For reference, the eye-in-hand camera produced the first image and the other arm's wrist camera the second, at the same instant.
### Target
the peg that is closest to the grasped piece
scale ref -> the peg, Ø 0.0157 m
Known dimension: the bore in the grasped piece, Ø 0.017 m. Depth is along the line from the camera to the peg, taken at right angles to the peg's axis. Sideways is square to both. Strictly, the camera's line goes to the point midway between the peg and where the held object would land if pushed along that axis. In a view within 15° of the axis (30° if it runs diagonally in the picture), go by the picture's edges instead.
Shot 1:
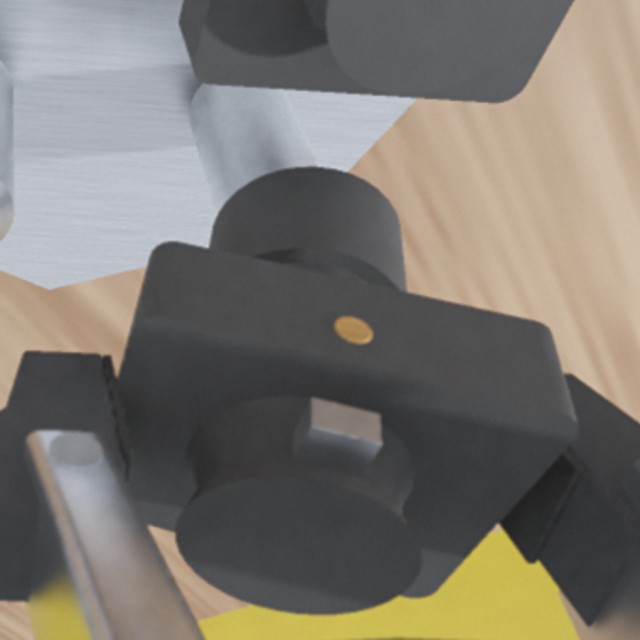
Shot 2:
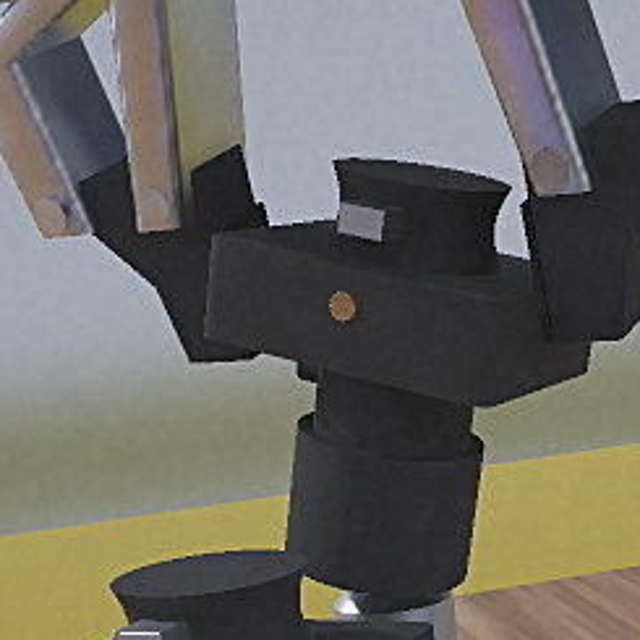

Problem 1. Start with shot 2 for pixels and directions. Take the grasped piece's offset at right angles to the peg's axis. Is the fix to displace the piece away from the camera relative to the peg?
Yes

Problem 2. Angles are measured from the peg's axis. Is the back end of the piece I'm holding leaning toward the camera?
Yes.

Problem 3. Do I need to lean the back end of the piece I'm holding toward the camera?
No.

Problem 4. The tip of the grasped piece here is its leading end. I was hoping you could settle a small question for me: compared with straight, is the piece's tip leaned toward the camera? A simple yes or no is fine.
No

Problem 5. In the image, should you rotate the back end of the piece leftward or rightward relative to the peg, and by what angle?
Leftward, 13°

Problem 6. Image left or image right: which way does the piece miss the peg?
Image left
